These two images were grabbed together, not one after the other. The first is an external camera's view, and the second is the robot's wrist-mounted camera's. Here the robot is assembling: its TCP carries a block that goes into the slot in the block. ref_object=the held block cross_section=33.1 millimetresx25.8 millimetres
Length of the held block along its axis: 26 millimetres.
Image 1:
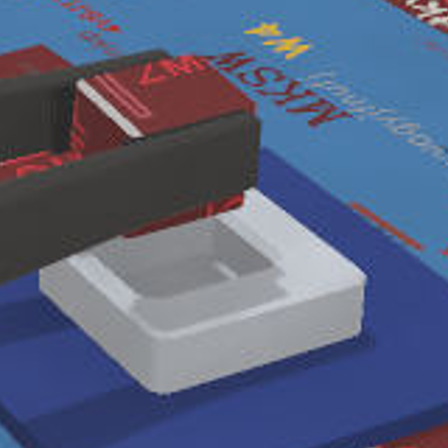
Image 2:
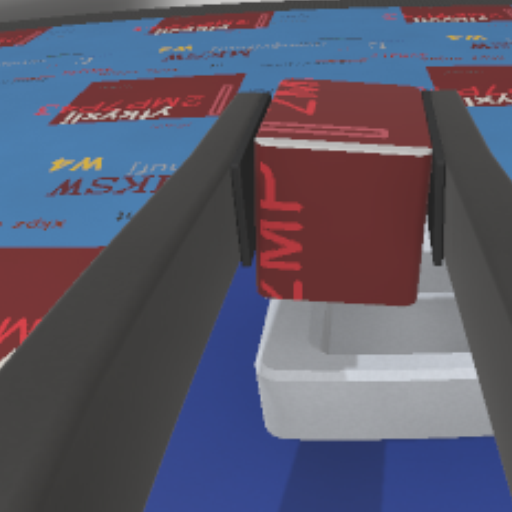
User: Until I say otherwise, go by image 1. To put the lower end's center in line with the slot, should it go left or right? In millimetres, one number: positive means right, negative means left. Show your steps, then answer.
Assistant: Lower end at [154, 194], slot at [182, 249]
Gap along the axis ≈ 9.1 mm
Pushed straight in, it lands at [152, 229]
Its miss has a component of 30.6 px left
Scale that way ≈ 4.48 px/mm
Offset = 30.6 / 4.48 = 6.8 mm
Answer: 6.8

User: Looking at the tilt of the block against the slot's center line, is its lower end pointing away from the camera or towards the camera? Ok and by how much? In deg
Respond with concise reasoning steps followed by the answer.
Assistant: If it were straight, the block would be seen about 61° from end-on
It's seen about 57° from end-on
Its rear end leans 61 - 57 = 4° towards the camera, so its lower end points away from the camera
Answer: Away, 4 deg

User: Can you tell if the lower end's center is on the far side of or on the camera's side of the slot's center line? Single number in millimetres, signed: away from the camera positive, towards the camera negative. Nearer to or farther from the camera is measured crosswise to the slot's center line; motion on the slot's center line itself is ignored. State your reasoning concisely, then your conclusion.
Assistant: Image 1: lower end at [154, 194], slot at [182, 249]
Image 2: lower end at [340, 250], slot at [398, 289]
Let g be the gap along the axis, d the offset away from image 1's camera, and s the offset to the right in image 1
s ≈ -6.8 mm
In image 1 it looks 11.7 mm out along the axis: 0.87 g + 0.5 d = 11.7
In image 2 it looks -10.2 mm across the axis (right is positive): -0.83 d + 0.56 s = -10.2
Solving: g = 9.0 mm, d = 7.7 mm
Answer: 7.7

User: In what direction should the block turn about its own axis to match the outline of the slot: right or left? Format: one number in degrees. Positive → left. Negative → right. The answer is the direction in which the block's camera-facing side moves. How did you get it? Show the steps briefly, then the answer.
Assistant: Across its lower end, its midline runs from [92, 210] to [215, 177]
Matched to the slot, that would run from [91, 210] to [216, 178]
So it's rolled about 1° right
Answer: 1

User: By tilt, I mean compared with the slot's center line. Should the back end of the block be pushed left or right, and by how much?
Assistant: Left, 3°
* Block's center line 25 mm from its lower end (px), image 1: [166, 97]
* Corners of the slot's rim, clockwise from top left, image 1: [84, 239], [212, 205], [280, 259], [149, 296]
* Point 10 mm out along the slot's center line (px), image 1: [184, 209]
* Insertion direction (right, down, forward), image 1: [-0.04, 0.94, 0.33]
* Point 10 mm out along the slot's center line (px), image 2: [398, 242]
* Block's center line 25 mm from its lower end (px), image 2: [347, 116]
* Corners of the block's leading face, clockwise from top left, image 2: [279, 204], [408, 212], [417, 308], [254, 298]
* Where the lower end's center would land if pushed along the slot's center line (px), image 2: [342, 294]

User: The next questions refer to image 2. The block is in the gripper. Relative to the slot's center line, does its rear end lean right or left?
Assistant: Right
